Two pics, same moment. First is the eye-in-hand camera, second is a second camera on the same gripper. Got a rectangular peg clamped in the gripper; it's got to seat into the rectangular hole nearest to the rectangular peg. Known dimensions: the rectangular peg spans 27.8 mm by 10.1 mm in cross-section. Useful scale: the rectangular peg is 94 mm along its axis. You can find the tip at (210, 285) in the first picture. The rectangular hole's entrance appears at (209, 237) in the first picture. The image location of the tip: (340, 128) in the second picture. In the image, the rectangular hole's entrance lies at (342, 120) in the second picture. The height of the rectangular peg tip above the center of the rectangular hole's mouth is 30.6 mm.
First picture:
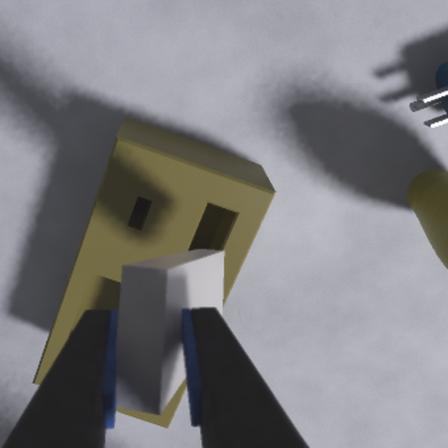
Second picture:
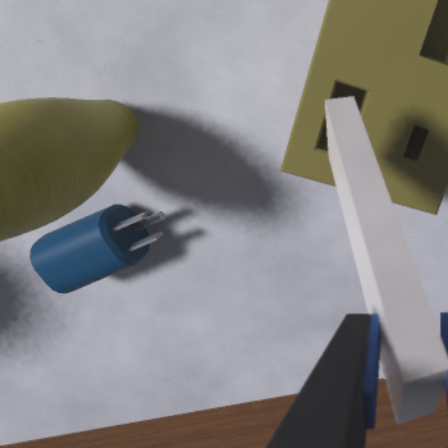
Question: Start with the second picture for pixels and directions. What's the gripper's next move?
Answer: Swing the rectangular peg's tail end 13 degrees left and 26 degrees toward the top of the picture, pivoting on its tip. Twist it 20 degrees clockwise, as seen from its tail end. Move the rectangular peg 1.4 mm left and 5.0 mm toward the bottom of the picture. Then push it straight in.
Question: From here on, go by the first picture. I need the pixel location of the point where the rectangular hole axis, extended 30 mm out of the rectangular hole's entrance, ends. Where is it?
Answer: (214, 273)
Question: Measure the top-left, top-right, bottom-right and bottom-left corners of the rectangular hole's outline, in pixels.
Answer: (207, 203), (236, 213), (211, 271), (183, 261)
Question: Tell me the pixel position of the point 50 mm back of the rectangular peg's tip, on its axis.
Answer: (184, 304)
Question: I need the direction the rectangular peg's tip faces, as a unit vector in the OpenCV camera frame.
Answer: [0.28, 0.21, 0.94]
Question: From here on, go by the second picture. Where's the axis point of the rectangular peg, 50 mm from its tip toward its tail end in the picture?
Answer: (373, 238)
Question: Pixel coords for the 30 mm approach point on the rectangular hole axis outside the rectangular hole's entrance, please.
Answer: (337, 140)
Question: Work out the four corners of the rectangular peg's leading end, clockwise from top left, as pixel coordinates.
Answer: (324, 99), (353, 96), (354, 152), (328, 157)
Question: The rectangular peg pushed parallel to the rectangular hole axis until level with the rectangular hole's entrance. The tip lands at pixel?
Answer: (345, 109)
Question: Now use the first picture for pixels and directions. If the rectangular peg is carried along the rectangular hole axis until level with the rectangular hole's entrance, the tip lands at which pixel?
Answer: (206, 247)
